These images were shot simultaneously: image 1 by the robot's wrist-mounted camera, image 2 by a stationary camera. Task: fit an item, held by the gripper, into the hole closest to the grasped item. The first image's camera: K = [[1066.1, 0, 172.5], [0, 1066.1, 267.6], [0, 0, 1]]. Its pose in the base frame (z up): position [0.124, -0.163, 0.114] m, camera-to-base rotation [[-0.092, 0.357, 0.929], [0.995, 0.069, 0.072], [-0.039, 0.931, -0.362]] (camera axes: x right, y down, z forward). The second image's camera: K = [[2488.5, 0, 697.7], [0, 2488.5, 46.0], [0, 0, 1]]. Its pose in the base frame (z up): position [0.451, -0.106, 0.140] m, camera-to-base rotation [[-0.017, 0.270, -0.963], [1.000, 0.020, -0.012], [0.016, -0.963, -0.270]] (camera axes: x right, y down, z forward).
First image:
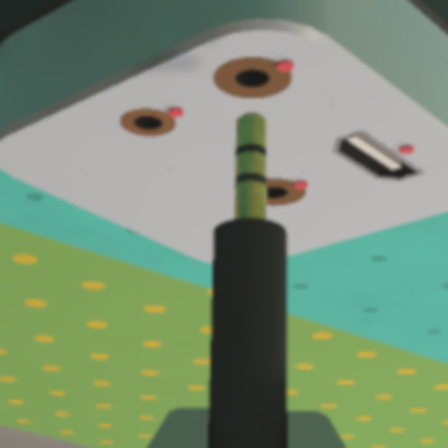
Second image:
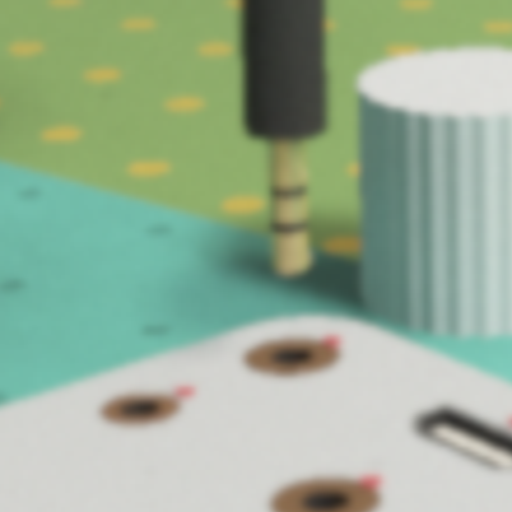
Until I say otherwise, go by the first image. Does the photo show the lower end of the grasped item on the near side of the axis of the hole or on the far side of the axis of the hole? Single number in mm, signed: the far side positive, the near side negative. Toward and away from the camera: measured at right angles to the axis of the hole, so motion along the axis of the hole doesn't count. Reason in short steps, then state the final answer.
The first image: leading end at (251, 117), hole at (252, 78)
The second image: leading end at (290, 269), hole at (292, 356)
Let g be the gap along the axis, d the offset away from the first image's camera, and s the offset to the right in the first image
s ≈ 0.0 mm
In the first image it looks 4.4 mm out along the axis: 0.85 g + 0.52 d = 4.4
In the second image it looks 8.3 mm out along the axis: 0.92 g - 0.38 d - 0.01 s = 8.3
Solving: g = 7.5 mm, d = -3.8 mm
Answer: -3.8
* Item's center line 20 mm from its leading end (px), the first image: (249, 284)
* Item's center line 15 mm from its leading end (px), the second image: (285, 119)
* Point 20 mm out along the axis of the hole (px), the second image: (285, 156)
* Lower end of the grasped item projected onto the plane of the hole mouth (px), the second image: (292, 341)
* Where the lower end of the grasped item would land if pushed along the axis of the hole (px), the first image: (252, 60)
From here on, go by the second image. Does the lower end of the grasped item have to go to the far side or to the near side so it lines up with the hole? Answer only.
Near side
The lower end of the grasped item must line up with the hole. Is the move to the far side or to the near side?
Near side
